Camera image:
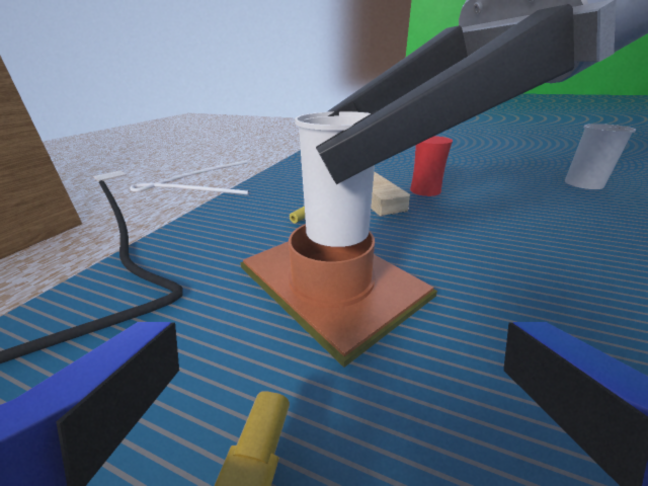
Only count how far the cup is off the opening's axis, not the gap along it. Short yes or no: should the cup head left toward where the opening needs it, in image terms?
Yes

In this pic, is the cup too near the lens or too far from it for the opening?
Too far
